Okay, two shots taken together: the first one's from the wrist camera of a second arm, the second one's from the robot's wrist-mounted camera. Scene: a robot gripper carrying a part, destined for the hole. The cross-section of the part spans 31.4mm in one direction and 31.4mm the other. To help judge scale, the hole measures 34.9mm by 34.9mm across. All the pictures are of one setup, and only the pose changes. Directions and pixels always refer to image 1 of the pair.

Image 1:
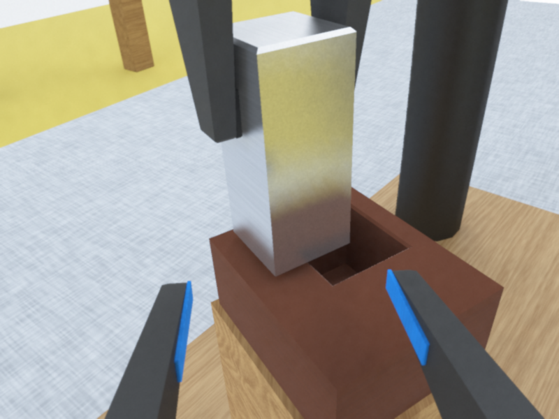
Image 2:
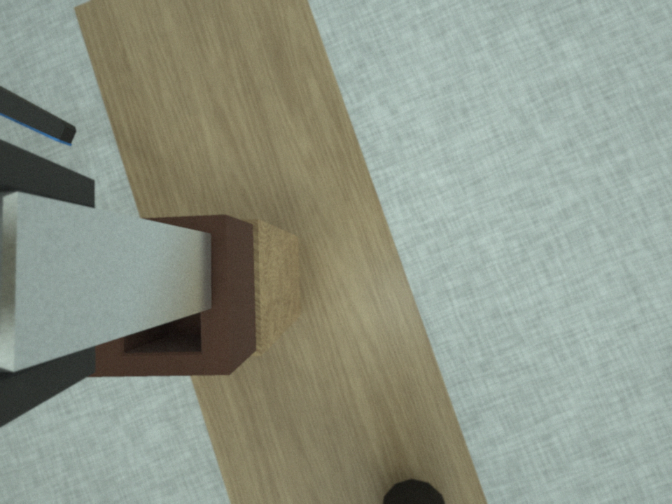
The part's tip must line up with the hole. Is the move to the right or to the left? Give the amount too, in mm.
Right, 19.4 mm

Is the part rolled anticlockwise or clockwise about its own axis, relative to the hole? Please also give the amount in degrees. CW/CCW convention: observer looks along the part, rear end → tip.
Clockwise, 1°

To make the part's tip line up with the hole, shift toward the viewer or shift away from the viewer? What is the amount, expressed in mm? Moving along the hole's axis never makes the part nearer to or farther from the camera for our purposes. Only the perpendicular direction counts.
Away, 3.0 mm

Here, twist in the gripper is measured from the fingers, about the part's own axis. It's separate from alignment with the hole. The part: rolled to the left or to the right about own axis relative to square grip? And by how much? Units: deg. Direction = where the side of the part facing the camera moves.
0°
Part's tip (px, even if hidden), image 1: (290, 239)
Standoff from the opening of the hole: 2.2 mm

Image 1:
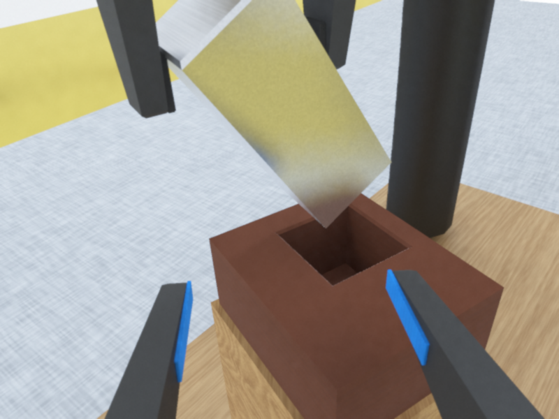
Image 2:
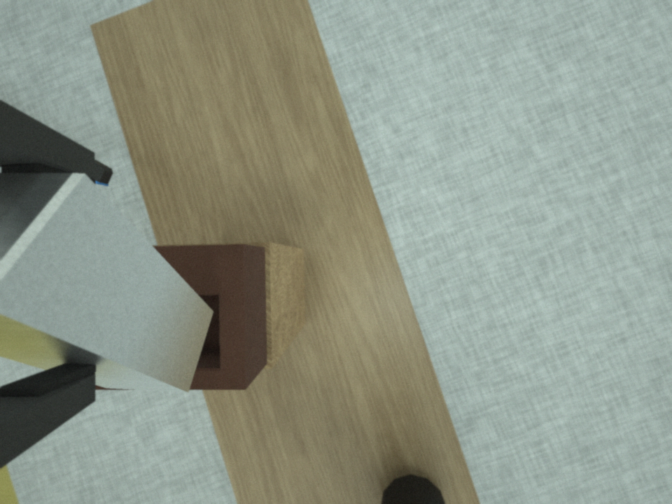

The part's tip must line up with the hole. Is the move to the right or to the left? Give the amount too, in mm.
Right, 3.6 mm

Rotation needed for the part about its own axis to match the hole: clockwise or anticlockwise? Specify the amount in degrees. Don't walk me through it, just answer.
Anticlockwise, 3°

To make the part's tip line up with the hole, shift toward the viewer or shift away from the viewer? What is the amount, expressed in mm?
Toward, 5.6 mm

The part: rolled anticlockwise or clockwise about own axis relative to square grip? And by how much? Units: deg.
Clockwise, 3°
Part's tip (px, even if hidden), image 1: (333, 177)
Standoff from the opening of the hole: 24.0 mm

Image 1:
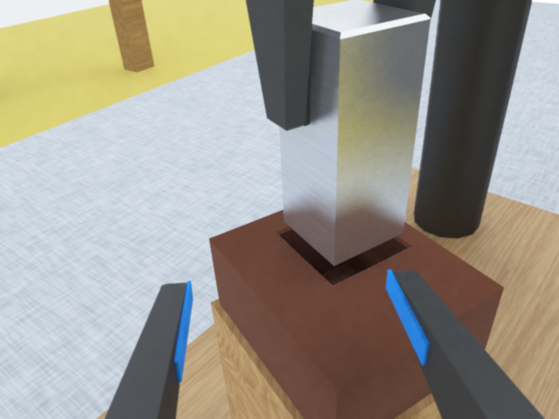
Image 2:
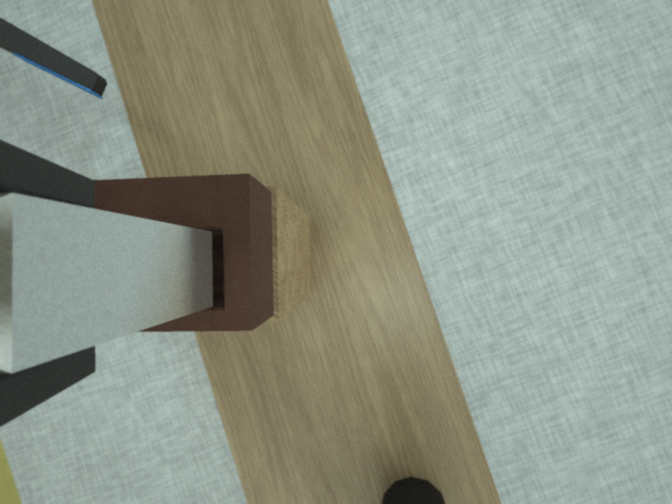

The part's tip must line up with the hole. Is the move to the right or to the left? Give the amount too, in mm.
0.0 mm

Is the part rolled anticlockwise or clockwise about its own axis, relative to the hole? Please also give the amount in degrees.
0°

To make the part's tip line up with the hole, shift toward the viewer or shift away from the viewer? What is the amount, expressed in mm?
0.0 mm

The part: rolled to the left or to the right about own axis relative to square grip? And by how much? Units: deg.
0°
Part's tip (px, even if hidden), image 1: (341, 229)
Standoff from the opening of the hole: 4.6 mm

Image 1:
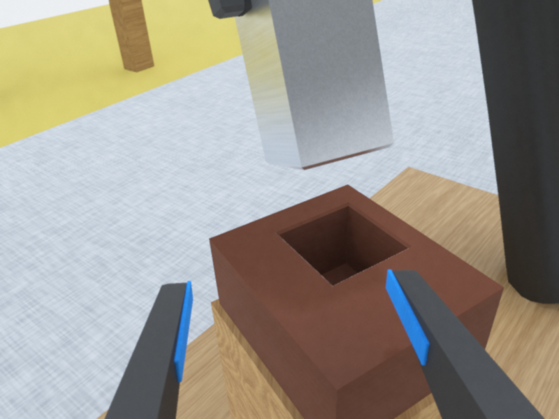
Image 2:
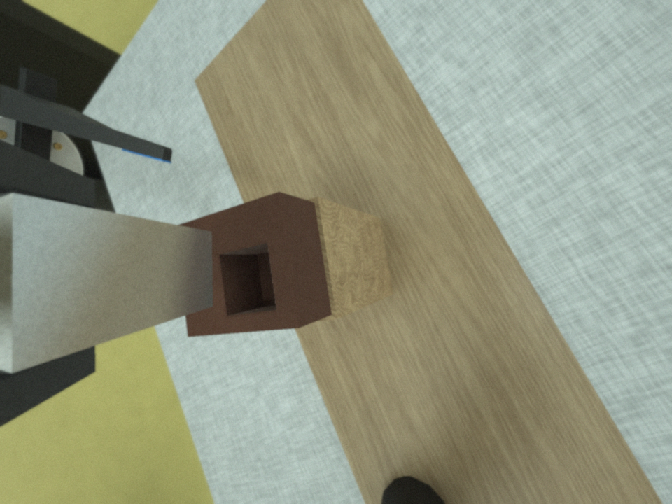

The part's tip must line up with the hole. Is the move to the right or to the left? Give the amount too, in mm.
Right, 5.9 mm

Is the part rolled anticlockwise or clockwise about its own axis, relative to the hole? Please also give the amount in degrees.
Clockwise, 8°

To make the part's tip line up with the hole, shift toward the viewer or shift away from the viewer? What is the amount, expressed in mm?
Away, 5.4 mm

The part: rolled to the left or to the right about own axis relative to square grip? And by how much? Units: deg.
0°
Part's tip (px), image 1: (326, 156)
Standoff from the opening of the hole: 38.1 mm

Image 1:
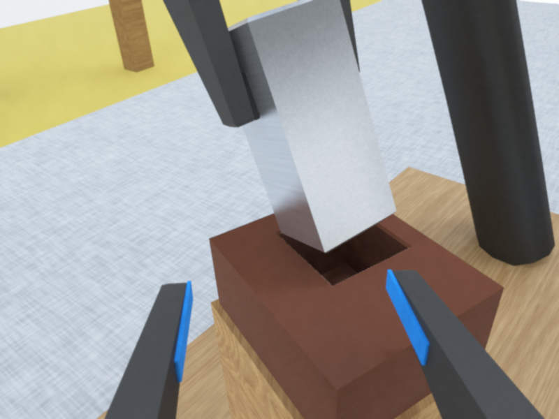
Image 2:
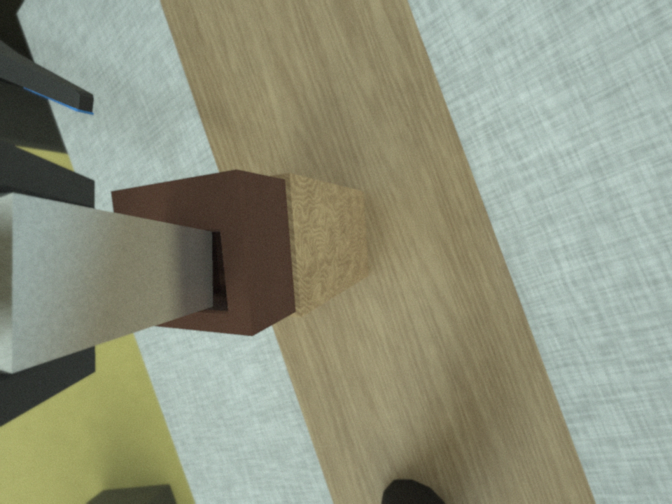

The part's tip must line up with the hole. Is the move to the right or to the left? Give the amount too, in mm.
Right, 1.9 mm

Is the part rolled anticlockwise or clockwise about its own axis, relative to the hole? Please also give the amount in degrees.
Clockwise, 1°

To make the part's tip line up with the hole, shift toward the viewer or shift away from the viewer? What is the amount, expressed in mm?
Away, 1.4 mm

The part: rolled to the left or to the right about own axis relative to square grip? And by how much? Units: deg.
0°
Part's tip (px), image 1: (337, 225)
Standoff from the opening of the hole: 7.5 mm
